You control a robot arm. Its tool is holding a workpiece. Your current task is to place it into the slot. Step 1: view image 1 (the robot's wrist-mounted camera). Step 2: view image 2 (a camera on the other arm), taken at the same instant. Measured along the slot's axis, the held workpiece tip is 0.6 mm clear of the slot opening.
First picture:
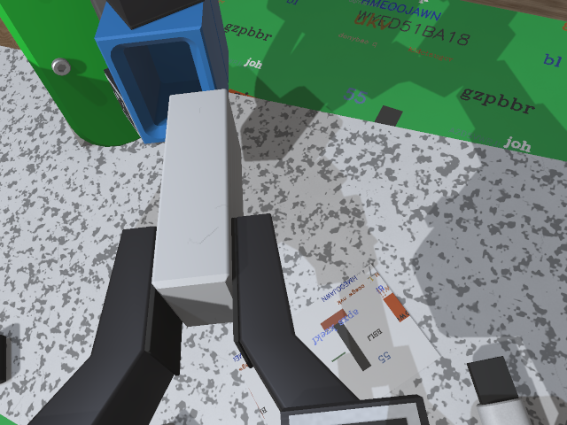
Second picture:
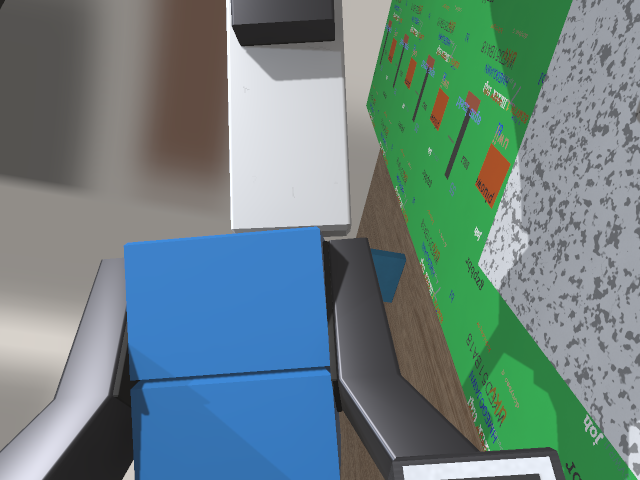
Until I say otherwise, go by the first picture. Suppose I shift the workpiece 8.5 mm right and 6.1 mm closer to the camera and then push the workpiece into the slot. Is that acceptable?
No. That move goes the wrong way. Swing the workpiece's rear end 2 deg closer to the camera, pivoting on its leading end. Shift the workpiece 8.5 mm left and 6.1 mm closer to the camera. Then push it straight in.

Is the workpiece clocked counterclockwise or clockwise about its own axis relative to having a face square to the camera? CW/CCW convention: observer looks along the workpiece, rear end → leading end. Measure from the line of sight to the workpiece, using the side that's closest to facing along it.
Counterclockwise

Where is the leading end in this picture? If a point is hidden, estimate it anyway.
(208,123)

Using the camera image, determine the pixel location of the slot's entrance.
(169,93)

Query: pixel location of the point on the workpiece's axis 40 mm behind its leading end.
(204,293)

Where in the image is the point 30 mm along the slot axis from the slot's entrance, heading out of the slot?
(154,211)

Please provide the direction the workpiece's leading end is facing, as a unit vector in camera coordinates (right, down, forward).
[-0.08, -0.83, 0.55]

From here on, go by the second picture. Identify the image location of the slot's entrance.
(236,240)

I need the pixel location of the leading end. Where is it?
(294,235)

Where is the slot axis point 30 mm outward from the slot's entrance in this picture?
(224,53)

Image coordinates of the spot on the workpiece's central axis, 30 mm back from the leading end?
(288,61)

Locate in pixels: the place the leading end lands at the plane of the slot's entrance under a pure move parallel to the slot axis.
(294,238)

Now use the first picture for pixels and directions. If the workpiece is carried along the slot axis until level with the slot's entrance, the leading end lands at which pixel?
(208,121)

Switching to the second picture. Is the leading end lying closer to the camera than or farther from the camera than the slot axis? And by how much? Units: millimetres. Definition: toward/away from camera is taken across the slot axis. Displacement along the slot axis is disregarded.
Farther, 4.8 mm

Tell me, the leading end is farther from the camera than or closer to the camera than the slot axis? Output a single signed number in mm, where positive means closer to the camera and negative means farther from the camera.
-4.8
